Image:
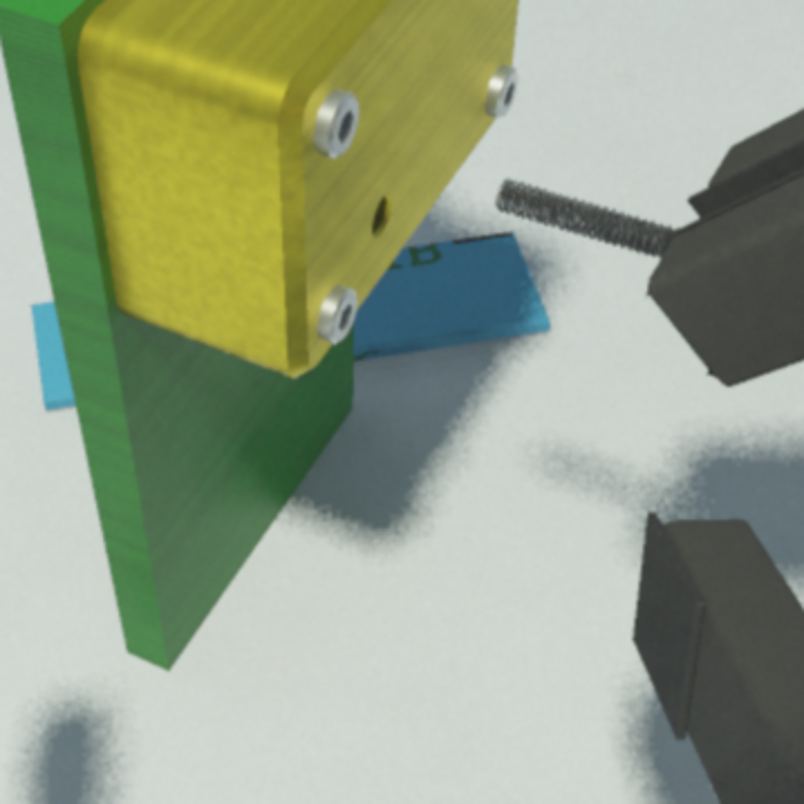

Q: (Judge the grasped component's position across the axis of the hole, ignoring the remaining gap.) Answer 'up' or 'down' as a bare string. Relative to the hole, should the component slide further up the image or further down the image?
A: down

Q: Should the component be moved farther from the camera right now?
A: Yes
